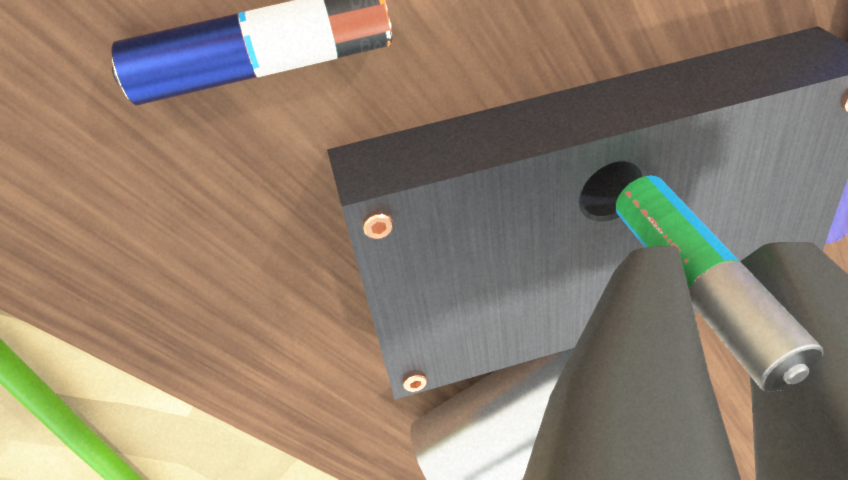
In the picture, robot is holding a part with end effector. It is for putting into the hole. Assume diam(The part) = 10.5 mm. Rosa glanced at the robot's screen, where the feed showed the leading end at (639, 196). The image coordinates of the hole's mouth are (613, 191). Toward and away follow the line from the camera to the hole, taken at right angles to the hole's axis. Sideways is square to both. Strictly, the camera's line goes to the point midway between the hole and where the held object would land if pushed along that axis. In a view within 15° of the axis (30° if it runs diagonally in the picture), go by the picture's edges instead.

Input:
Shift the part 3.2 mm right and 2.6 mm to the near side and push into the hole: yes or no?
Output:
No. That move goes the wrong way. Swing the part's back end 3° to the near side, pivoting on its leading end. Move the part 3.2 mm left and 2.6 mm to the near side. Then slide it straight in.
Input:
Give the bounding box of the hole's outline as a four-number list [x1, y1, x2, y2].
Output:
[582, 163, 644, 218]
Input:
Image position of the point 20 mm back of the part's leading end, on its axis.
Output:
(698, 264)
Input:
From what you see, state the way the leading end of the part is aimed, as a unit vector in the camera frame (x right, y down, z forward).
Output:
[-0.29, -0.63, 0.72]
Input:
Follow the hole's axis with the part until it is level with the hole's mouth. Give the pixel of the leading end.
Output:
(632, 188)
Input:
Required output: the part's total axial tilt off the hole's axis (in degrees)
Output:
3°
